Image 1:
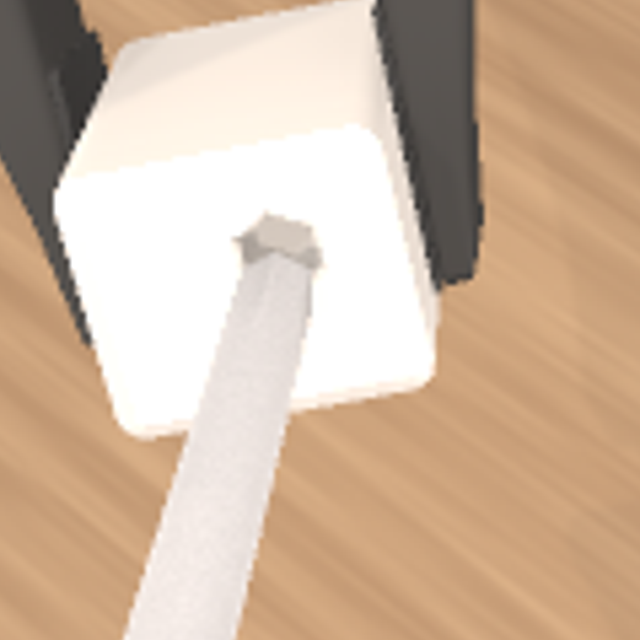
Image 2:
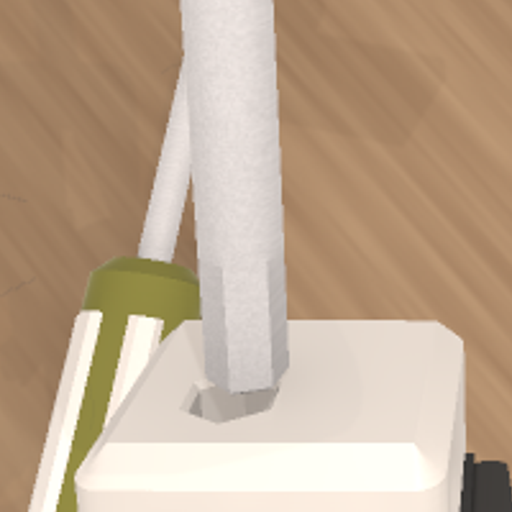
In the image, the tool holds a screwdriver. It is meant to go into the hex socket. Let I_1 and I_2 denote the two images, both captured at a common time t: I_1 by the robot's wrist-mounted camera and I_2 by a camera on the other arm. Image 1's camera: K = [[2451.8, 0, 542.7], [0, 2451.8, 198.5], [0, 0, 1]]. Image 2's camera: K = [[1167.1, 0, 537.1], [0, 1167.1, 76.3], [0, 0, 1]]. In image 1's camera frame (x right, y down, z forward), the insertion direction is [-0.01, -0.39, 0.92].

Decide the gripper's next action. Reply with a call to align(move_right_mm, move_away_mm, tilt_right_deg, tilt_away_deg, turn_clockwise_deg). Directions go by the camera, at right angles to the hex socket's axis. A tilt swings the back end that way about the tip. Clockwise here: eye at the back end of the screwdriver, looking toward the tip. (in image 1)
align(-0.3, -2.3, 1, 0, -11)
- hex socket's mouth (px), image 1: (279, 256)
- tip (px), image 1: (277, 286)
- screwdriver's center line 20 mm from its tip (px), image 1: (242, 412)
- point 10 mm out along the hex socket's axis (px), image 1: (266, 315)
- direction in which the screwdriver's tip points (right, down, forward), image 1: [0.01, -0.38, 0.93]
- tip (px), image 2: (248, 376)
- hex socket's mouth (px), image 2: (231, 395)
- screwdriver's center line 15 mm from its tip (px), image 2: (237, 182)
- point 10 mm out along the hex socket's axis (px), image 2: (221, 264)
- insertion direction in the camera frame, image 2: [0.00, 0.97, 0.26]
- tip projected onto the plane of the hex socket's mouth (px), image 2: (248, 379)
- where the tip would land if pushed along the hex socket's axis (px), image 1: (277, 285)

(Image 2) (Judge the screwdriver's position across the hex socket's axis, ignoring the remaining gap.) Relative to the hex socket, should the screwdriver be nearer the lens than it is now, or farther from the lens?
Nearer

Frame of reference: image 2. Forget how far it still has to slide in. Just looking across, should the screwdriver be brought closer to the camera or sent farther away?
closer
